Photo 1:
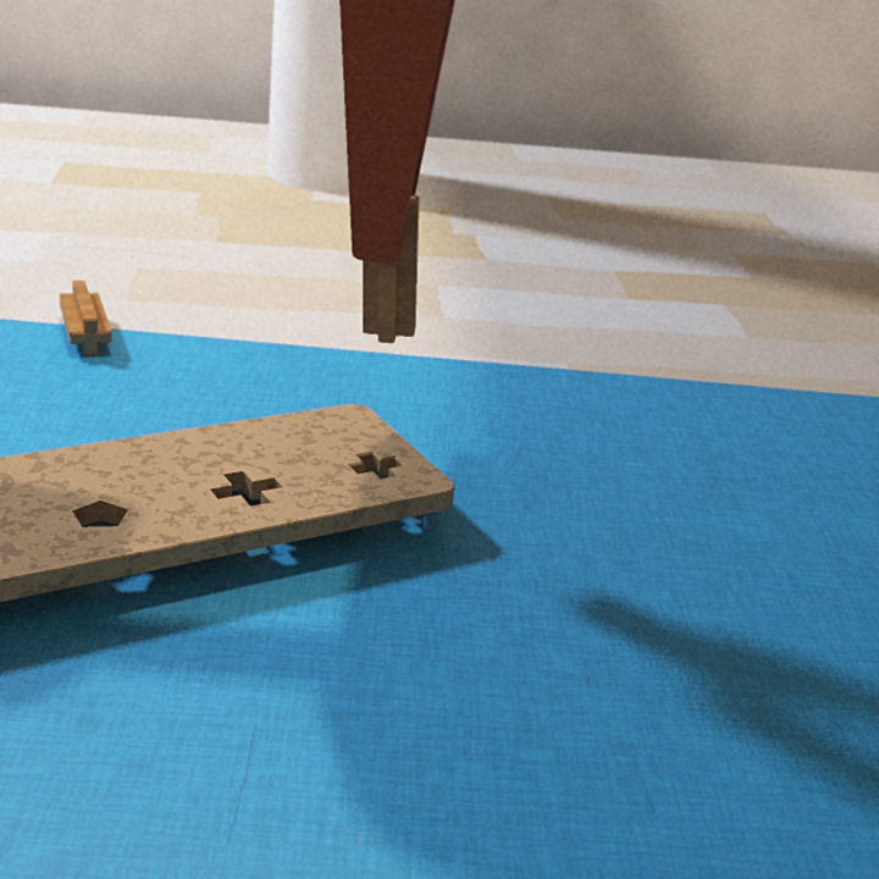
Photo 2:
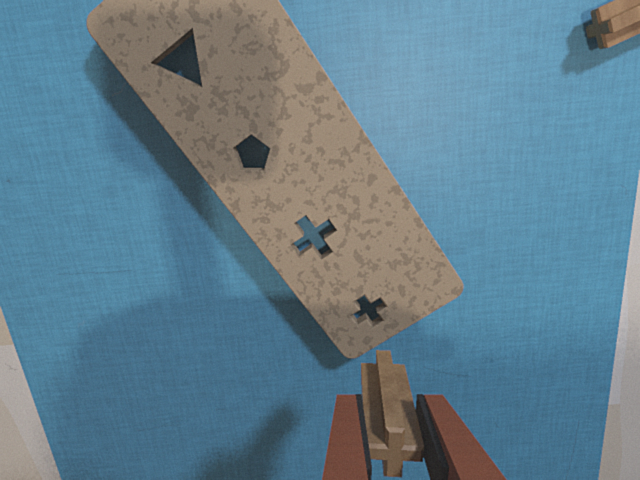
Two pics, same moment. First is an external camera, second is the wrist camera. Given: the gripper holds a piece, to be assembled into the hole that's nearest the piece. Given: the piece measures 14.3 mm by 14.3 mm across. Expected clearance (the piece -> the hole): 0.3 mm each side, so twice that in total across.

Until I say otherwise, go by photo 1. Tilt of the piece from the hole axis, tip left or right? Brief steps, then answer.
Tip at (389, 333)
10 mm back along its center line: (389, 299)
If it were straight, that would be at (392, 299)
The difference has a component of 2.5 px left
At about 3.68 px/mm, that's 2.5 / 3.68 = 0.7 mm
Its tail end leans asin(0.7 / 10) = 4° that way, so its tip points right
Answer: right
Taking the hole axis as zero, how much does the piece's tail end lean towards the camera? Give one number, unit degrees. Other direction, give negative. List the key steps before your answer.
If it were straight, the piece would be seen about 68° from end-on
It's seen about 64° from end-on
Its tail end leans 68 - 64 = 4° closer to the camera, so its tip points farther from the camera
Answer: 4
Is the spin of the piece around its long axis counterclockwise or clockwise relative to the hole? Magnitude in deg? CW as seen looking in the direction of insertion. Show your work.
Across its tip, its midline runs from (366, 331) to (412, 334)
Matched to the hole, that would run from (368, 337) to (409, 328)
So it's rolled about 35° clockwise
Answer: 35 degrees clockwise
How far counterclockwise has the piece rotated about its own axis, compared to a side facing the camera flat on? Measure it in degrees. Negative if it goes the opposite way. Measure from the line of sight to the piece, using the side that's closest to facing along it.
-6
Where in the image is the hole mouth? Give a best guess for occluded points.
(377, 464)
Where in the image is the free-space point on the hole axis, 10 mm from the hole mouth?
(379, 433)
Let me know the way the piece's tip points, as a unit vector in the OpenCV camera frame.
[-0.03, 0.86, 0.50]
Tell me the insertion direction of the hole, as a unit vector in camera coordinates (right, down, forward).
[-0.10, 0.89, 0.44]
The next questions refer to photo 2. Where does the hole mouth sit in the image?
(368, 311)
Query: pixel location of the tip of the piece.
(382, 368)
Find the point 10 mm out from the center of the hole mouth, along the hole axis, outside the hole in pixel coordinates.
(371, 323)
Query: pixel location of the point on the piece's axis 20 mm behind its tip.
(387, 405)
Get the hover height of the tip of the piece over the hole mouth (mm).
41.1
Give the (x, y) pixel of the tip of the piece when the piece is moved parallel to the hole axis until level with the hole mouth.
(368, 311)
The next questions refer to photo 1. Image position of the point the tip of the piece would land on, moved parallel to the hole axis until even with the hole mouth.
(377, 464)
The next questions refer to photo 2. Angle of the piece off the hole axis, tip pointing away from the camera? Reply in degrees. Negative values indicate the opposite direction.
4
